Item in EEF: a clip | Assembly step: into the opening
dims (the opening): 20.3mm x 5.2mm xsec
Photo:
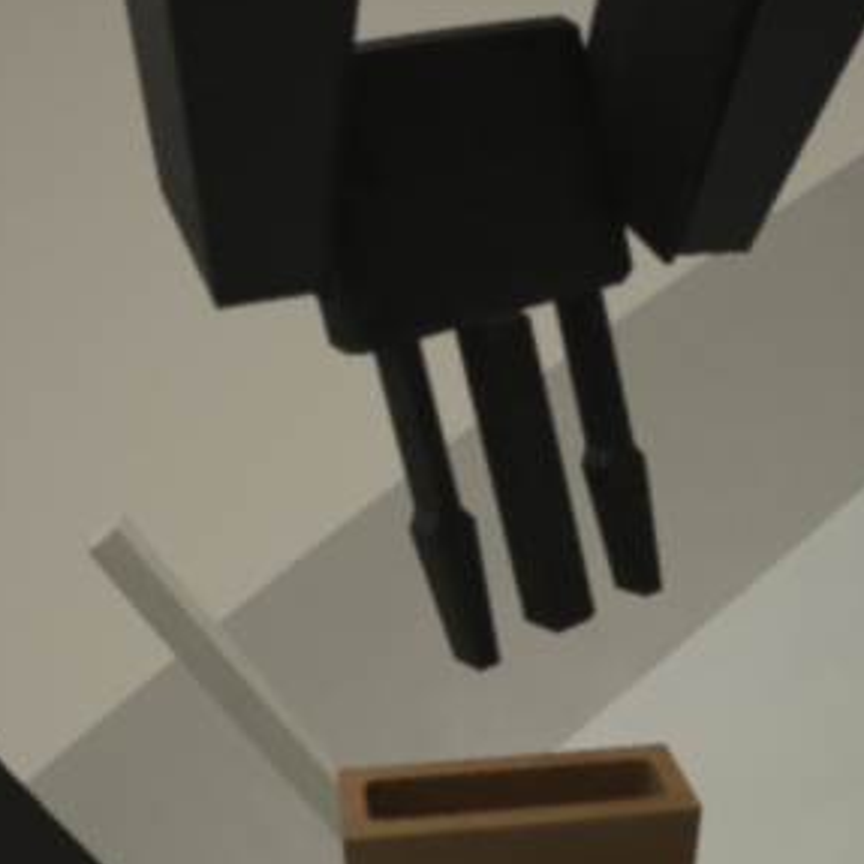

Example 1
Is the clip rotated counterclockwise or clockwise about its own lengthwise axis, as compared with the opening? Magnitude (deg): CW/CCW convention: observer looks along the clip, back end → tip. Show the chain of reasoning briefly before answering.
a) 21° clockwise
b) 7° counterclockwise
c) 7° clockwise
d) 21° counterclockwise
Across its tip, its midline runs from (466, 665) to (647, 584)
Matched to the opening, that would run from (453, 652) to (666, 594)
So it's rolled about 21° counterclockwise
=> d

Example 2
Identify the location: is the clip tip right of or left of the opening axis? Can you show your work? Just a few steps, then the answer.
Tip at (561, 622), opening at (515, 788)
Gap along the axis ≈ 4.5 mm
Pushed straight in, it lands at (559, 673)
Its miss has a component of 40.9 px right
Scale that way ≈ 13.46 px/mm
Offset = 40.9 / 13.46 = 3.0 mm
=> right

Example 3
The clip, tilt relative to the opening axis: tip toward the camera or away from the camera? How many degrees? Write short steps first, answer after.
If it were straight, the clip would be seen about 66° from end-on
It's seen about 69° from end-on
Its back end leans 69 - 66 = 3° away from the camera, so its tip points toward the camera
=> 3° toward

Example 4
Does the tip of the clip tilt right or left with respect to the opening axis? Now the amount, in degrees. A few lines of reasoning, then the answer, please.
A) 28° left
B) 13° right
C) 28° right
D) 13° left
Tip at (561, 622)
30 mm back along its center line: (473, 248)
If it were straight, that would be at (571, 239)
The difference has a component of 97.9 px left
At about 13.94 px/mm, that's 97.9 / 13.94 = 7.0 mm
Its back end leans asin(7.0 / 30) = 13° that way, so its tip points right
=> B

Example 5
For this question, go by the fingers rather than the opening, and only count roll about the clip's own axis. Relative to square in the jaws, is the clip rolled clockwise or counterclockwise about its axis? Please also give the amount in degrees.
4° counterclockwise

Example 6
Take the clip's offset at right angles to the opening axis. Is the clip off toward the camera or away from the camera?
away from the camera

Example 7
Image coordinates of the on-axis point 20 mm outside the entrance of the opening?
(519, 503)

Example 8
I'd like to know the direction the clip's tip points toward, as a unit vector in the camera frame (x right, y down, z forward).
[0.22, 0.89, 0.41]

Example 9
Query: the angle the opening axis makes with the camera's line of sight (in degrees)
58

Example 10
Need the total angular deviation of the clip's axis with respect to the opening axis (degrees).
14
